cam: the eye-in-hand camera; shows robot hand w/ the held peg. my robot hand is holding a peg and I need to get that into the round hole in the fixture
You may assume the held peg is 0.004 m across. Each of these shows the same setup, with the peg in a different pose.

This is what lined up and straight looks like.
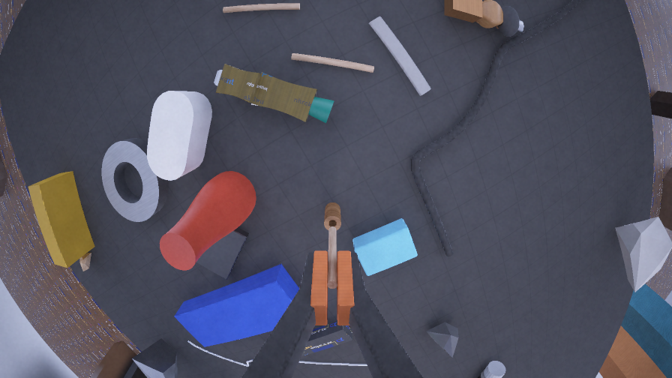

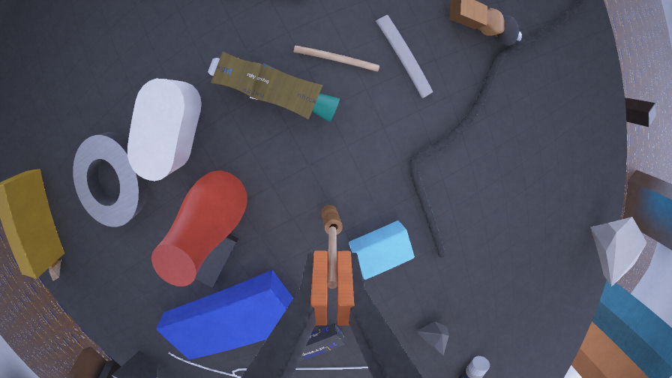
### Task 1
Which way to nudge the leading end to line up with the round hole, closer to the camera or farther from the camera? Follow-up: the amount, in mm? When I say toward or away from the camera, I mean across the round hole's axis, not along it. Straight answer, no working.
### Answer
closer, 1 mm
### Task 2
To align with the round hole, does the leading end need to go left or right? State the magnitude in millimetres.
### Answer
right, 1 mm
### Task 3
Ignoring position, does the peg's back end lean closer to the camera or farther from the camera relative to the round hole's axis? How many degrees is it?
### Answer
closer, 2.3°

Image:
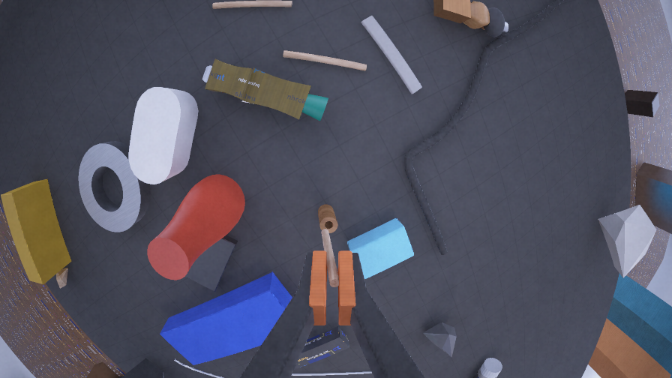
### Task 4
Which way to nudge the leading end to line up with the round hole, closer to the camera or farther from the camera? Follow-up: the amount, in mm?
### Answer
closer, 3 mm
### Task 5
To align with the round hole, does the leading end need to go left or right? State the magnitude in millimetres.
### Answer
right, 3 mm
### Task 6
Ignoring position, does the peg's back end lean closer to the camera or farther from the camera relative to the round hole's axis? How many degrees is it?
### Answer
closer, 0.1°

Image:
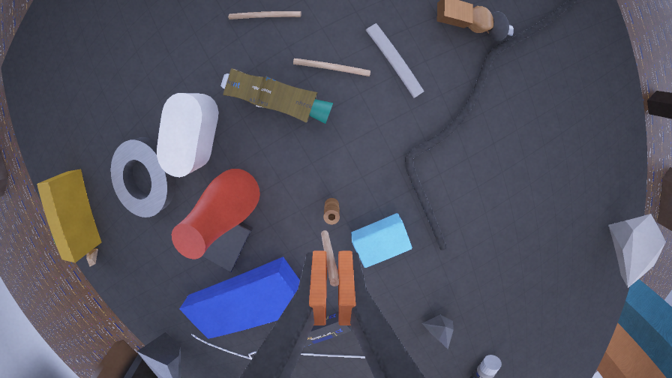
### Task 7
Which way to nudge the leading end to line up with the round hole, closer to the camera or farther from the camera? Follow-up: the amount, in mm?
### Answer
closer, 1 mm
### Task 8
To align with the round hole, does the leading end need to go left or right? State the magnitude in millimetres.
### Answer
right, 4 mm
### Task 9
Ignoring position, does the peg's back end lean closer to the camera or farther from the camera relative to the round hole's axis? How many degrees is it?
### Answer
closer, 4.6°

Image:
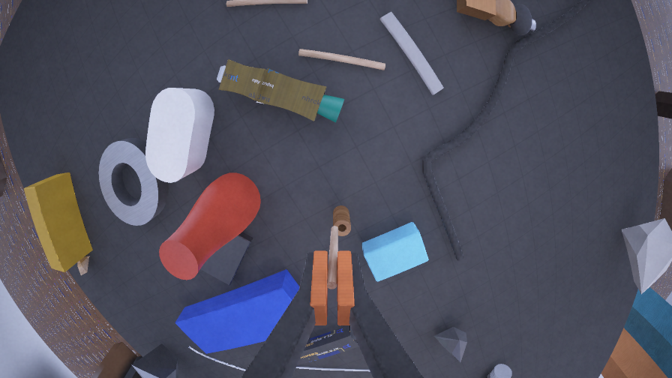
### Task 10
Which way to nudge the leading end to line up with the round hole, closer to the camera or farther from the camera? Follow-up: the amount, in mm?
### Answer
0 mm
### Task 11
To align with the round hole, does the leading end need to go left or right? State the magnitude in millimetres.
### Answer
right, 4 mm
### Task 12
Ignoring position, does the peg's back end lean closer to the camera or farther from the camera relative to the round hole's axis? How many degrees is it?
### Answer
farther, 0.8°

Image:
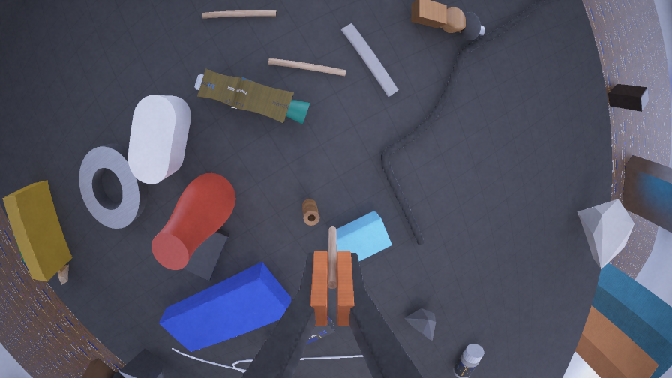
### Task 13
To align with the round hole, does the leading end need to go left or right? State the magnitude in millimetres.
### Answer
left, 10 mm

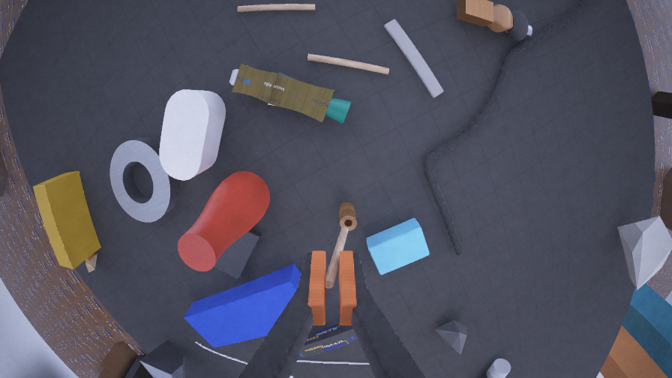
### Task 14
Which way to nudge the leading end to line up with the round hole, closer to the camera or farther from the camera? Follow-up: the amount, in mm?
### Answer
farther, 1 mm
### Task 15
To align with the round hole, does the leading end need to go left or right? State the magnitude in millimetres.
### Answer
right, 3 mm

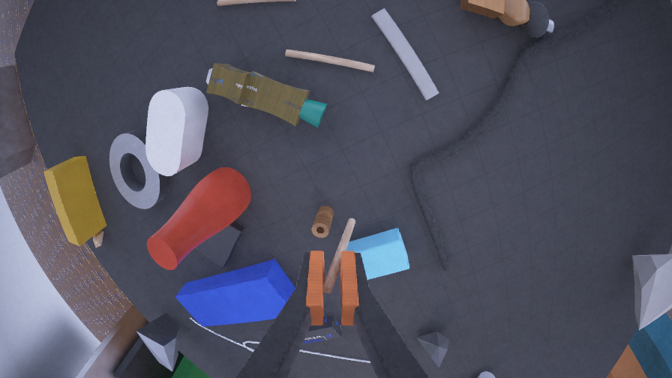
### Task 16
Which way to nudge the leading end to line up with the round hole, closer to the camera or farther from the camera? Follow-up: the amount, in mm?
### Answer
farther, 12 mm
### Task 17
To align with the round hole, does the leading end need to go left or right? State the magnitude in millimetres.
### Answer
left, 16 mm
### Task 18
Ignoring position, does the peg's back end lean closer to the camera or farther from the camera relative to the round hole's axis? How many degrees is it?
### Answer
farther, 7.5°
